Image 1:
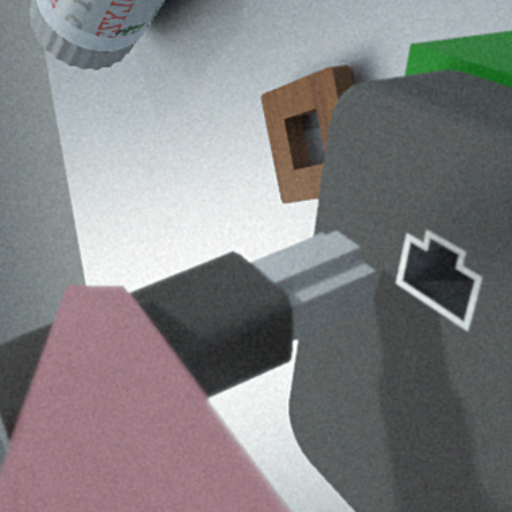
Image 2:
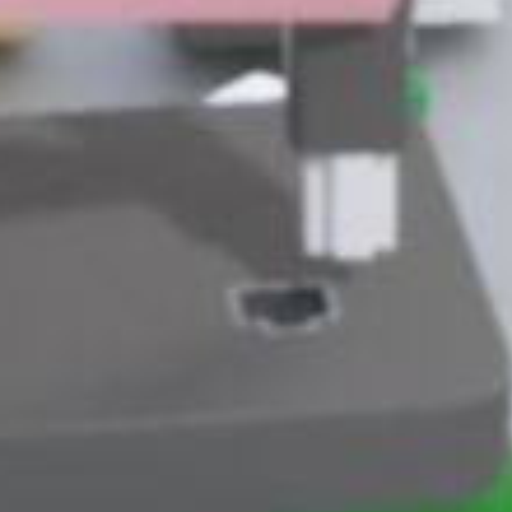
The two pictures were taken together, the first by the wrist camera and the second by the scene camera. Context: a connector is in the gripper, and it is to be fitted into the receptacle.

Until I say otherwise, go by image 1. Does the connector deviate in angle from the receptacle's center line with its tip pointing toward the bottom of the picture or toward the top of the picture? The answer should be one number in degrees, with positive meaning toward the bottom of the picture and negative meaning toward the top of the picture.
-8.4
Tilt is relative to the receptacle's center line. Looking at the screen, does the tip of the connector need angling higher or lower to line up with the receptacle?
Lower
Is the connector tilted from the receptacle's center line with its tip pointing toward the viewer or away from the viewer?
toward
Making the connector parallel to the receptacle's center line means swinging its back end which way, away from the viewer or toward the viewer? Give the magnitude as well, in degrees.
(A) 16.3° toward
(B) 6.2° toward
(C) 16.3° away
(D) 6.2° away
B
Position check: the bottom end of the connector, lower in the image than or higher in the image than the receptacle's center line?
higher
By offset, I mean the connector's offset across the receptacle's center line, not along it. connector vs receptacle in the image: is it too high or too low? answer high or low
high
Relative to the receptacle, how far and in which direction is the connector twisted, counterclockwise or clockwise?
It's twisted 2.8° clockwise.
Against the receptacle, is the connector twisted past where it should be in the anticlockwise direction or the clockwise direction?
clockwise
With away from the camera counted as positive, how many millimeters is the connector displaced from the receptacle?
7 mm
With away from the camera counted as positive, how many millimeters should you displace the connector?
-7 mm
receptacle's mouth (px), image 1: (436, 280)
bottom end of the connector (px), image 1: (348, 267)
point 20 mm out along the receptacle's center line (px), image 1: (321, 309)
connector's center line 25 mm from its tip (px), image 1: (203, 329)
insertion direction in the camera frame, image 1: [0.94, -0.17, 0.31]
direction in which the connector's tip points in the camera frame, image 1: [0.91, -0.33, 0.23]
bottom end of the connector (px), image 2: (347, 243)
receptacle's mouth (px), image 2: (284, 303)
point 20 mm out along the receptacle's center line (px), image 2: (287, 176)
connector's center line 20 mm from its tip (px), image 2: (347, 101)
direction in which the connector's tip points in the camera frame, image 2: [0.04, 0.93, 0.37]
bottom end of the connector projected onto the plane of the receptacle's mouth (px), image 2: (345, 296)
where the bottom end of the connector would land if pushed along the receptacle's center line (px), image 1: (393, 257)
